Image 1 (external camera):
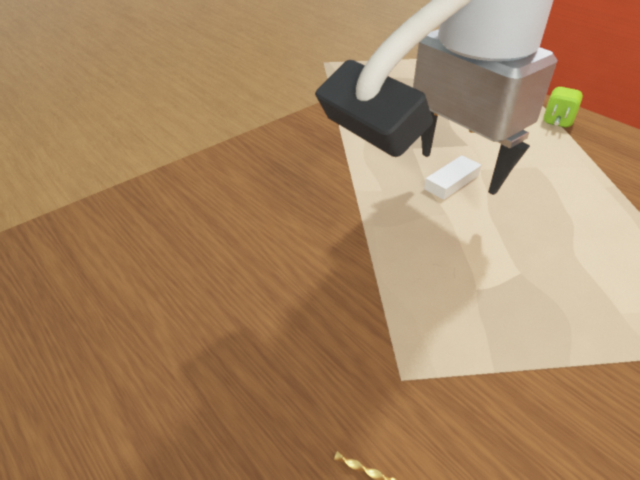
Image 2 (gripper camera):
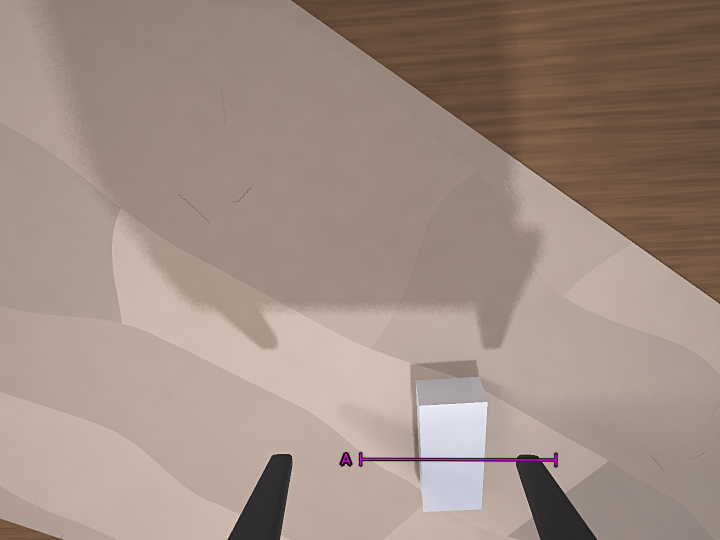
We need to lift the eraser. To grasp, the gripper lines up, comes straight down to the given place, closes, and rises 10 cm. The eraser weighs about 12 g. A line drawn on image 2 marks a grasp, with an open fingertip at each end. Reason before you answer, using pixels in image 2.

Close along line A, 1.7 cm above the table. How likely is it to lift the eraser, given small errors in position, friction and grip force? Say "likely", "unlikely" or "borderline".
Open fingertips: (360, 459) and (555, 459)
Way in: clear.
Between the pads: nothing. They close 0.5 cm short of it.
Answer: unlikely
